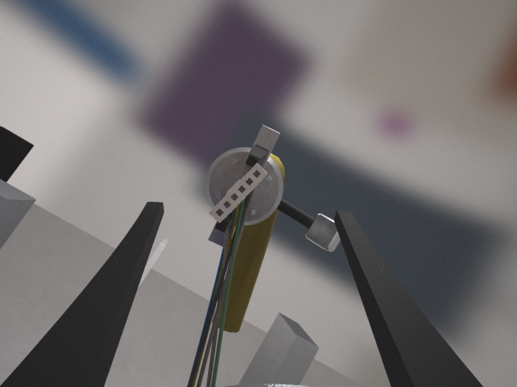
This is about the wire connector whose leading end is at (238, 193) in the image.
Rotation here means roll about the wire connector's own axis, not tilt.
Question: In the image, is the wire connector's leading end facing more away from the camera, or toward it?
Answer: toward

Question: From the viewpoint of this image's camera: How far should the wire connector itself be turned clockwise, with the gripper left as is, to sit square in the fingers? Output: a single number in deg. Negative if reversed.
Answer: -18
